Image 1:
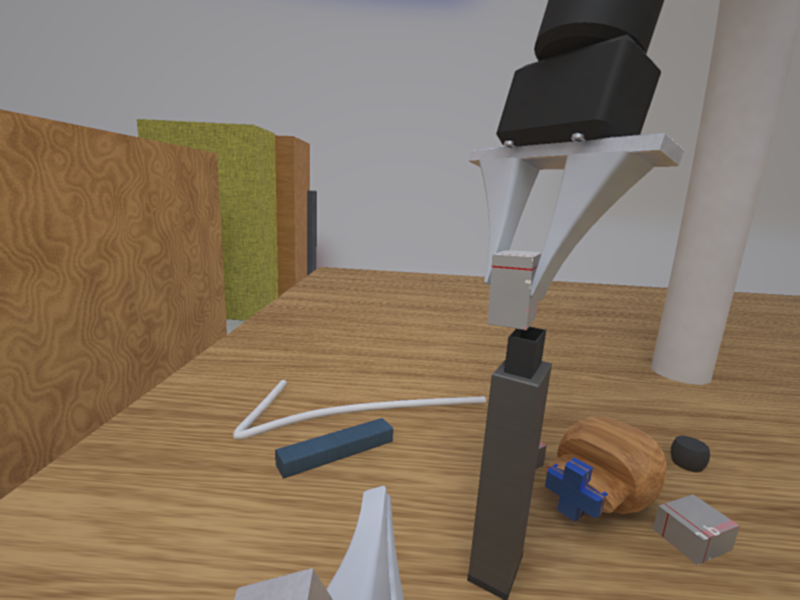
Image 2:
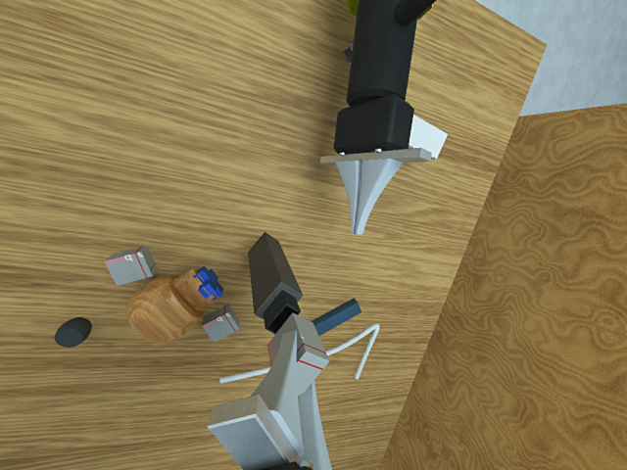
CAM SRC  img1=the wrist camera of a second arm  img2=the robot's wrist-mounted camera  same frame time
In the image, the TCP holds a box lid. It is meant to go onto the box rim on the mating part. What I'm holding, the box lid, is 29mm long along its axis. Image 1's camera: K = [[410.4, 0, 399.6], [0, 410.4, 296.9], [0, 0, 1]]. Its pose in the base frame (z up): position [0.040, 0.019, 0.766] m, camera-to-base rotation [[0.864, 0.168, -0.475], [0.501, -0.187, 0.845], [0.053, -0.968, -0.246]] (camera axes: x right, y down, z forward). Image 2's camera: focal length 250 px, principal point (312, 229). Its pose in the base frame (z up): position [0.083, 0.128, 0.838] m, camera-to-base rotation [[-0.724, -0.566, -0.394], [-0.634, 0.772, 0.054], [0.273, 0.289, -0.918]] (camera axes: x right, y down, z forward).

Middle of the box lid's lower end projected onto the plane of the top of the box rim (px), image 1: (512, 327)
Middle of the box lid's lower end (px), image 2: (290, 333)
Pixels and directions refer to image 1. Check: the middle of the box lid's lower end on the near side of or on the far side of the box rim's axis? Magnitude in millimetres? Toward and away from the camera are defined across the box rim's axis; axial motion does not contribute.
4.9 mm to the far side
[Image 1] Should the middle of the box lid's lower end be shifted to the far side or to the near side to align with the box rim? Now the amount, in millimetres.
4.9 mm to the near side
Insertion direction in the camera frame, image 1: [-0.05, 0.97, 0.25]
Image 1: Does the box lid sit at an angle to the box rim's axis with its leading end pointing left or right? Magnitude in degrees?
2 degrees right
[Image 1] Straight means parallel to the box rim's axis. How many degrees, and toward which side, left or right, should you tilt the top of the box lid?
2 degrees, right
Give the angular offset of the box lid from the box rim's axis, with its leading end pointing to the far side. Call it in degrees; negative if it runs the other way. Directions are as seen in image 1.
-2
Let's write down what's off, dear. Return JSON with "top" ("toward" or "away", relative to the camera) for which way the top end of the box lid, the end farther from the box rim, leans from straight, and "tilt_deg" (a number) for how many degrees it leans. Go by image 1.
{"top": "away", "tilt_deg": 2}
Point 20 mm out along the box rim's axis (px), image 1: (534, 286)
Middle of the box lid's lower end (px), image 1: (513, 320)
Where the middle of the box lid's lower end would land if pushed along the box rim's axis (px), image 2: (289, 329)
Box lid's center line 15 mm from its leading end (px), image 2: (296, 352)
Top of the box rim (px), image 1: (528, 332)
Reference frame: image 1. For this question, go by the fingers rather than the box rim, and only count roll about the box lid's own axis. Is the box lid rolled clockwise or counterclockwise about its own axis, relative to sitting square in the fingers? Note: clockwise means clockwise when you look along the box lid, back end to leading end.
Counterclockwise
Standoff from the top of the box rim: 3.0 mm
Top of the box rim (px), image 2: (283, 320)
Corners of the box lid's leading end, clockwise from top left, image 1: (487, 324), (501, 312), (536, 317), (526, 330)
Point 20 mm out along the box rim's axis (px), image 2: (289, 344)
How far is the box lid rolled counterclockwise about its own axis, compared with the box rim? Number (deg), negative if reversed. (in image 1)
3
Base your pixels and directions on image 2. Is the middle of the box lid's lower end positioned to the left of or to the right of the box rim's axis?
Right
